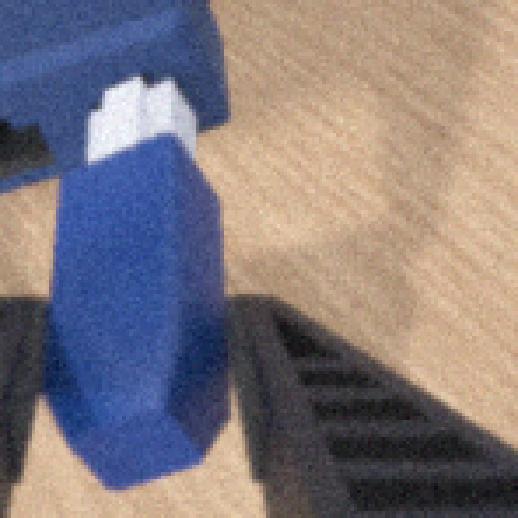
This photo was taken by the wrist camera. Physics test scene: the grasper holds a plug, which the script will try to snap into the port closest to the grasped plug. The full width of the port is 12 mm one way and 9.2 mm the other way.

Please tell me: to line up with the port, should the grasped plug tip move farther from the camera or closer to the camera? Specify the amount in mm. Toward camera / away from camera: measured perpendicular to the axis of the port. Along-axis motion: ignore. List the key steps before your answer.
Tip at [142, 114], port at [143, 112]
Gap along the axis ≈ 3.0 mm
Pushed straight in, it lands at [142, 101]
Its miss has a component of 11.3 px closer to the camera
Scale that way ≈ 6.34 px/mm
Offset = 11.3 / 6.34 = 1.8 mm
So: 1.8 mm farther
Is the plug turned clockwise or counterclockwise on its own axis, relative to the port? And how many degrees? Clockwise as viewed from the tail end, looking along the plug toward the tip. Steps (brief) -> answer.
Across its tip, its midline runs from [103, 131] to [183, 97]
Matched to the port, that would run from [100, 126] to [185, 101]
So it's rolled about 8° counterclockwise
So: 8 degrees counterclockwise
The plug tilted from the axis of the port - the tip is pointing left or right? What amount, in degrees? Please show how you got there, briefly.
Tip at [142, 114]
50 mm back along its center line: [136, 415]
If it were straight, that would be at [147, 404]
The difference has a component of 11.5 px left
At about 10.03 px/mm, that's 11.5 / 10.03 = 1.1 mm
Its tail end leans asin(1.1 / 50) = 1° that way, so its tip points right
So: 1 degree right
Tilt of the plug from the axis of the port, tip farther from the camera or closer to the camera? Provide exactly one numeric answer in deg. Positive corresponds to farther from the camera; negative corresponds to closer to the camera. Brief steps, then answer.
Tip at [142, 114]
50 mm back along its center line: [136, 415]
If it were straight, that would be at [147, 404]
The difference has a component of 10.2 px farther from the camera
At about 6.86 px/mm, that's 10.2 / 6.86 = 1.5 mm
Its tail end leans asin(1.5 / 50) = 2° that way, so its tip points closer to the camera
So: -2
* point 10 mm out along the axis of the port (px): [144, 158]
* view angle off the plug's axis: 37 degrees
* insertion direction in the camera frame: [-0.02, -0.63, 0.78]
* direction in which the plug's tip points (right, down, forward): [0.01, -0.65, 0.76]
